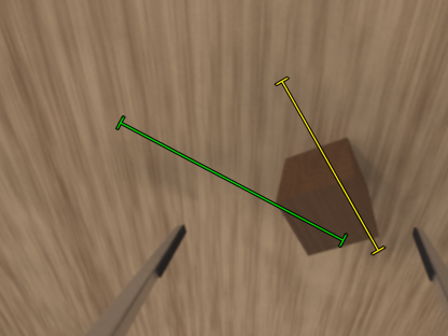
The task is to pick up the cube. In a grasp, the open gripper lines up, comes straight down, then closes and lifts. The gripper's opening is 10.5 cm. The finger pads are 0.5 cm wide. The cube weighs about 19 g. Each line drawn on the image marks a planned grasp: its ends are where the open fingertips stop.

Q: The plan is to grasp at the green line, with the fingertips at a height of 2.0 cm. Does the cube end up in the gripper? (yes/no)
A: no
